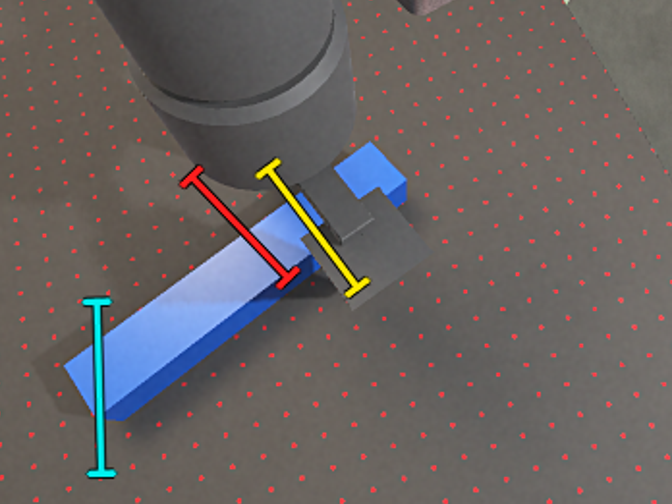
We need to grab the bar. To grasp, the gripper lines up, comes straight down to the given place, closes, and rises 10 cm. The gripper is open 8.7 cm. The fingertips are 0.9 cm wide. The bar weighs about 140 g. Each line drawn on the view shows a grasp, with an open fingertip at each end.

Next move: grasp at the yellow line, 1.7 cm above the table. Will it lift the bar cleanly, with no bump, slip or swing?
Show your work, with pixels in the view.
Open fingertips: (268, 168) and (357, 287)
Way in: clear.
The fingers overlap it by 0.9 cm from their tips.
Width at the pads: 3.1 cm
Once gripped, the pads press on it head-on.
Weight: about 140 g
Center of mass: (252, 274), 4.0 cm horizontally from the middle of where it's gripped
The pads can hold that.
Answer: Yes.
